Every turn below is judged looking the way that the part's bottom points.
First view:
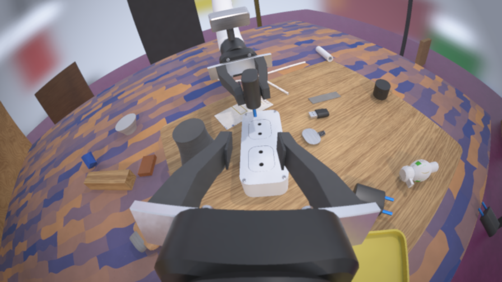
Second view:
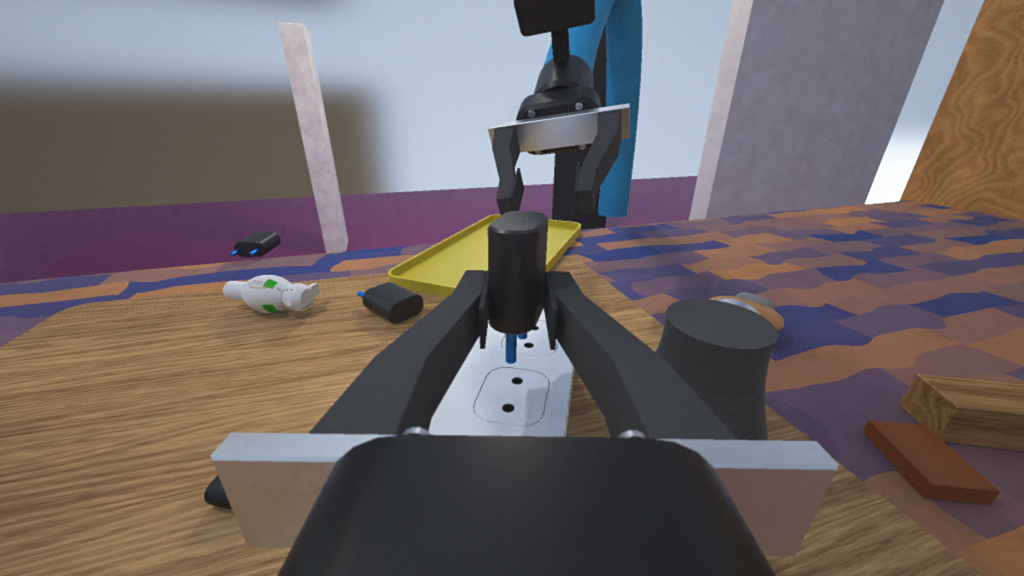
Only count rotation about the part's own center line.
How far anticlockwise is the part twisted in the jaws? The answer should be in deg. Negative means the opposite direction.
-14.9

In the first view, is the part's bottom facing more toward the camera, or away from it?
Away

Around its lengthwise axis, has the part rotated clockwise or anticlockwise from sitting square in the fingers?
Clockwise
